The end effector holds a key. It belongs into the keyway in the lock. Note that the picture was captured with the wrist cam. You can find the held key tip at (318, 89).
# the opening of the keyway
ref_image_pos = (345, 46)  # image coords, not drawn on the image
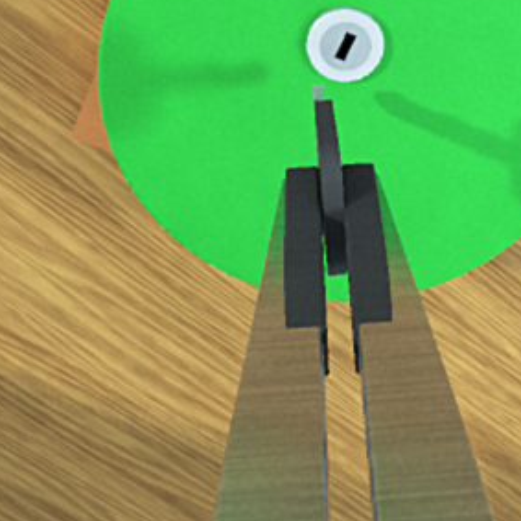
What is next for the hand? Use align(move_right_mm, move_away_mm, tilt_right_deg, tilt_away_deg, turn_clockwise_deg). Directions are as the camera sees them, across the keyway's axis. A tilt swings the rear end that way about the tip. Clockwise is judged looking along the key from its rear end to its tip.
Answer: align(7.5, -6.2, -2, -1, 27)
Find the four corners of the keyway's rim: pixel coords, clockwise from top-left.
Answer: (346, 31), (357, 36), (344, 61), (334, 57)
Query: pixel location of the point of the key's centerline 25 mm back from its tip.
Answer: (324, 138)
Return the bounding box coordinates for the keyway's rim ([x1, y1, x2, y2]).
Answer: [334, 31, 357, 61]
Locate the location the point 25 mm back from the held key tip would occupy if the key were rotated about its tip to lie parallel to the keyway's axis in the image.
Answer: (319, 137)
